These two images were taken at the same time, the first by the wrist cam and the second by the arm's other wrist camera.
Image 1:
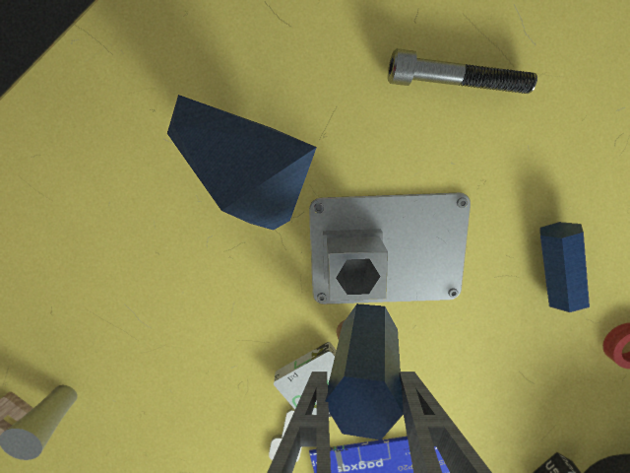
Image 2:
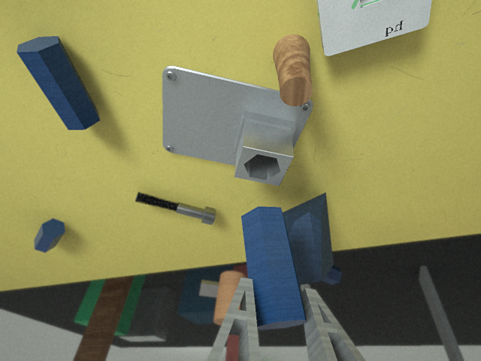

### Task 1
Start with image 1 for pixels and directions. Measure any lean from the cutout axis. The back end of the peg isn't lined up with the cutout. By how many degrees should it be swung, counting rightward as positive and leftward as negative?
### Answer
+10°
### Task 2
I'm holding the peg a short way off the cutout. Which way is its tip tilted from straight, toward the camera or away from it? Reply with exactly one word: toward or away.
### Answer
away
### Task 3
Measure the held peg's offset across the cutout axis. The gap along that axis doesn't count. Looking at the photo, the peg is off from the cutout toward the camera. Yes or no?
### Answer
No
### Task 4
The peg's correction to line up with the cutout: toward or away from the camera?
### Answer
Toward
